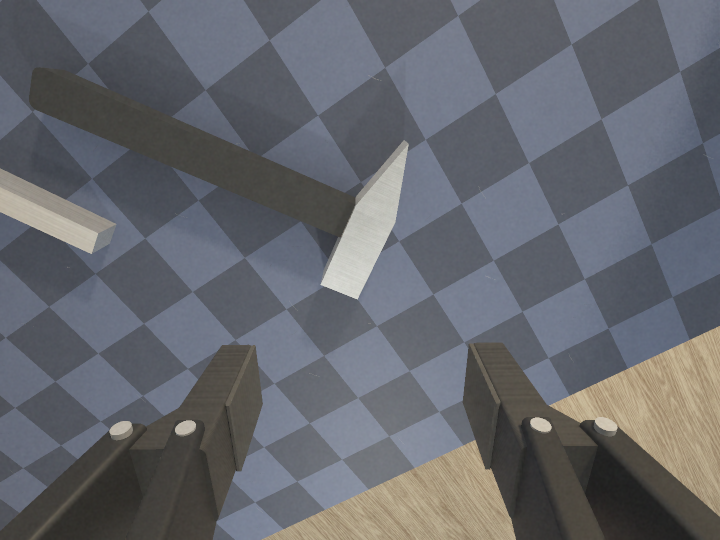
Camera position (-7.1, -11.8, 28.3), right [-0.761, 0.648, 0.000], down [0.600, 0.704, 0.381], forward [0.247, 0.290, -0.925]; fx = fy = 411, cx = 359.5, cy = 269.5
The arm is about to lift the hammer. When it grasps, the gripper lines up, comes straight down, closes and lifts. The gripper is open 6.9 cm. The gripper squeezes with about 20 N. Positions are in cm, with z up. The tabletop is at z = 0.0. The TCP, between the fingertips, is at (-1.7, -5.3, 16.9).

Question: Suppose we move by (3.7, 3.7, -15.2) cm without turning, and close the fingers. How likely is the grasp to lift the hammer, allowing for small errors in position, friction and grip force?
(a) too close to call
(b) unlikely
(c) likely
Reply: b

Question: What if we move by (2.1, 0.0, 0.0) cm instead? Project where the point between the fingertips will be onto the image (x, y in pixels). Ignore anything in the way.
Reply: (316, 406)

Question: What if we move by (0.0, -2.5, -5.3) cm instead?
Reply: (324, 263)
